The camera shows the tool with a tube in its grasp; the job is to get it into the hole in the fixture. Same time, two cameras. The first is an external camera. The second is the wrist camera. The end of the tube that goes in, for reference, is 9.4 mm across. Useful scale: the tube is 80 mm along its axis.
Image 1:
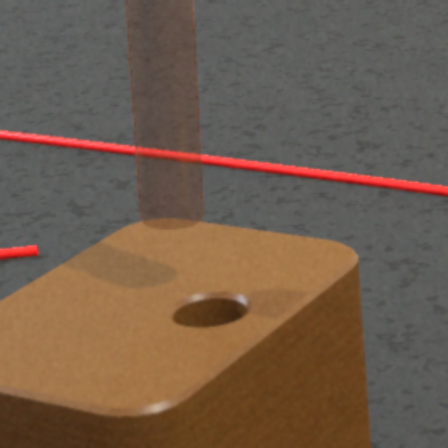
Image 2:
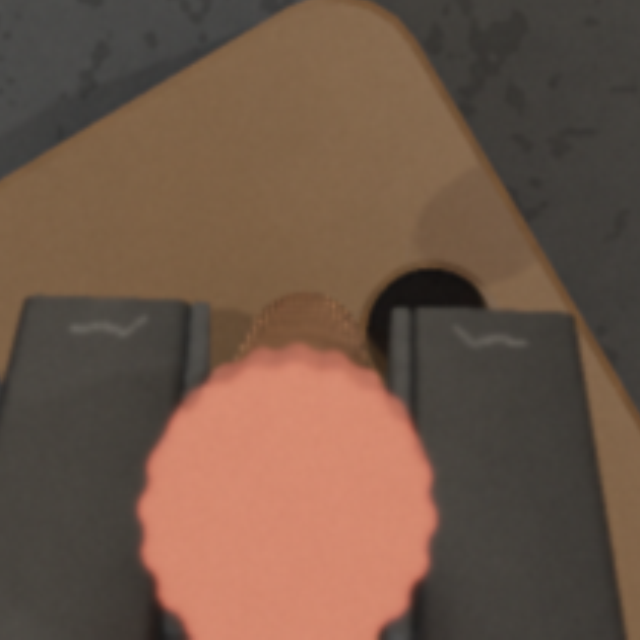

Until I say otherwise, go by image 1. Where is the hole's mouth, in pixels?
(209, 309)

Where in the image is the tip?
(172, 220)

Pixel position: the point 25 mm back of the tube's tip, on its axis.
(162, 50)

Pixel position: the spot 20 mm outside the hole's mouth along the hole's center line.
(194, 178)

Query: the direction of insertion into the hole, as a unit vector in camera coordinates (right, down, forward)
[0.07, 0.89, 0.45]

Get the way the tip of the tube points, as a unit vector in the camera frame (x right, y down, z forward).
[0.01, 0.91, 0.42]

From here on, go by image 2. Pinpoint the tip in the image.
(304, 352)

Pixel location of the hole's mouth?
(431, 334)

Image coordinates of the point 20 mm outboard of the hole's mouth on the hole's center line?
(446, 374)

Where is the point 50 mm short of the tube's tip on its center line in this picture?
(296, 427)

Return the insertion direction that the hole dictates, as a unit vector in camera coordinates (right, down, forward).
[-0.05, 0.11, 0.99]

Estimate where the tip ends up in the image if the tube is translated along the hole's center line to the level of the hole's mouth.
(304, 332)

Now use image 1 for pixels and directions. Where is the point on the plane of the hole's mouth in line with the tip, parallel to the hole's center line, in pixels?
(180, 285)

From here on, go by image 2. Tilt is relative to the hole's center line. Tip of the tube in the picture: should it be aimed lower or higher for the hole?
higher
